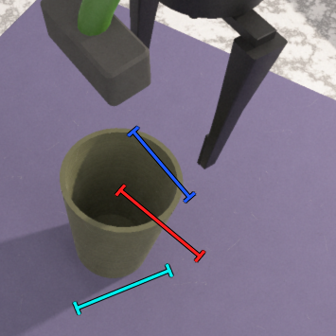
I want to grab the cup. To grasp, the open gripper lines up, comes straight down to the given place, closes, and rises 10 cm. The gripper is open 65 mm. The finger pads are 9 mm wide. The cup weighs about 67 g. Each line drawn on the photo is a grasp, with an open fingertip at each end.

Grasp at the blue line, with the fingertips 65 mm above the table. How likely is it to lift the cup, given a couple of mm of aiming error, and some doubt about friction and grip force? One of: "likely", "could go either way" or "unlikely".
unlikely
